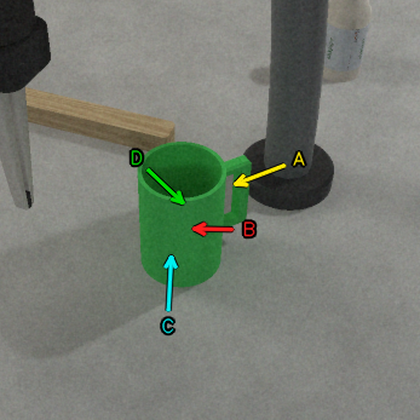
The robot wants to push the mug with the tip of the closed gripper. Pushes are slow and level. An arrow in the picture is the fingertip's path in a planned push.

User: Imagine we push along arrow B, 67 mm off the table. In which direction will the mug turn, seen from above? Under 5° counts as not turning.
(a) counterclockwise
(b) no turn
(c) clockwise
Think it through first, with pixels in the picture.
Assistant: The push goes from (231, 229) to (194, 228).
In the picture, it goes mostly left.
The center of mass is at (187, 217). Projected to the push's height, it's at (188, 199).
The push's line passes below the center of mass.
Pushing left, below the center of mass, turns it clockwise.
Answer: c
